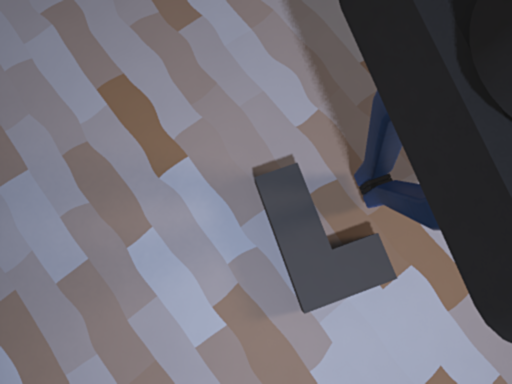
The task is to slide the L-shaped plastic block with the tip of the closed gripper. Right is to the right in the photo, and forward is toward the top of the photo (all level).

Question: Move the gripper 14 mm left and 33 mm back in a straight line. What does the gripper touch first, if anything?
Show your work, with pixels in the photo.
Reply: Path of the gripper's tip: (370, 187) to (349, 242)
Height above the table: 8 mm to 8 mm
After 19 mm, a finger hits the L-shaped plastic block at (378, 232).
Answer: The L-shaped plastic block
